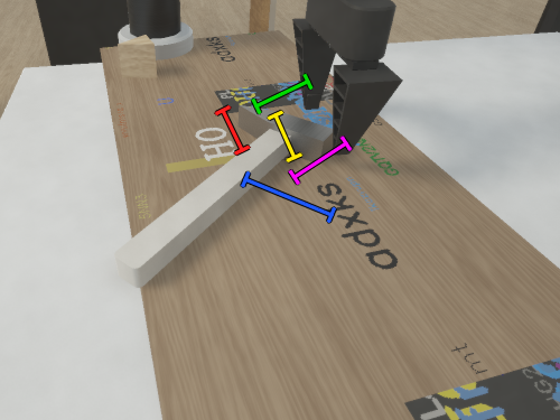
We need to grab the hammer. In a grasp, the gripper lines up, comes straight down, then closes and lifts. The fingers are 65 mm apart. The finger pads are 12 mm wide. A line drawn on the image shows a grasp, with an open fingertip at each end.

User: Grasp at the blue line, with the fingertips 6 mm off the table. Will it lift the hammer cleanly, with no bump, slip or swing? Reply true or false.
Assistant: false
